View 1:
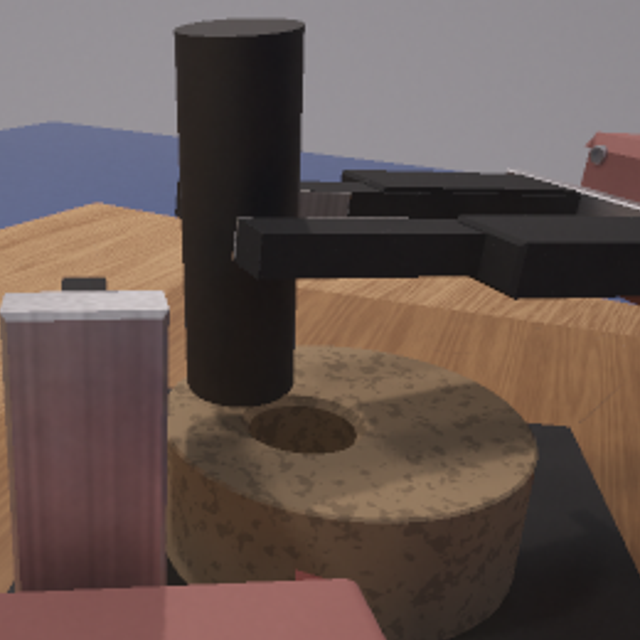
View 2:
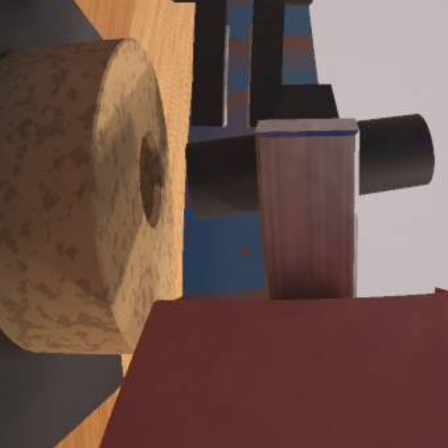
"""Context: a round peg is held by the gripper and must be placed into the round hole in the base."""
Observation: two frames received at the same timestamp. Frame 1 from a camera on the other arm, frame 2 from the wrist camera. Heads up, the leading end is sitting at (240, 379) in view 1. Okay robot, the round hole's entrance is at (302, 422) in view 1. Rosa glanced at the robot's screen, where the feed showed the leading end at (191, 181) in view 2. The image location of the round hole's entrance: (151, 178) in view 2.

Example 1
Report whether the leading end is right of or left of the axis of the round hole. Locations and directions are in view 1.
left
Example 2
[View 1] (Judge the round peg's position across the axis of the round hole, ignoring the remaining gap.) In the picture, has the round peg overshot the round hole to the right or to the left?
It has overshot to the left.
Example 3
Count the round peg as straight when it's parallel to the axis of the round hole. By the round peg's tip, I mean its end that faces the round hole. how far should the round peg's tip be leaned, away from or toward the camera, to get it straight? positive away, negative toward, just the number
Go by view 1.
-5.2°
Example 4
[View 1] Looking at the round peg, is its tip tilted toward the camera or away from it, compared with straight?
away
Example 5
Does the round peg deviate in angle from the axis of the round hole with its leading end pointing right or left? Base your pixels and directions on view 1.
right
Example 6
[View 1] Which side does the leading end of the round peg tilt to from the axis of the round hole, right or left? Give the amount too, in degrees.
2.1° right
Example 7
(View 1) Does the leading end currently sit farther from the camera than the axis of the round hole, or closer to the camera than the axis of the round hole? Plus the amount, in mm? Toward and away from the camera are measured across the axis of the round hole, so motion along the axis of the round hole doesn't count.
0.3 mm farther
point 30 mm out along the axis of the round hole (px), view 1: (312, 306)
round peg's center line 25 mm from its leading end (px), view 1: (239, 283)
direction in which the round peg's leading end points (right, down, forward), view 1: [0.05, 0.88, 0.47]
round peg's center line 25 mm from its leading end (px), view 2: (265, 170)
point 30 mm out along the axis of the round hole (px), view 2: (248, 174)
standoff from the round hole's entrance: 10.3 mm
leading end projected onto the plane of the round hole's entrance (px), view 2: (161, 182)
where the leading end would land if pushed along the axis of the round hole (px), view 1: (238, 417)
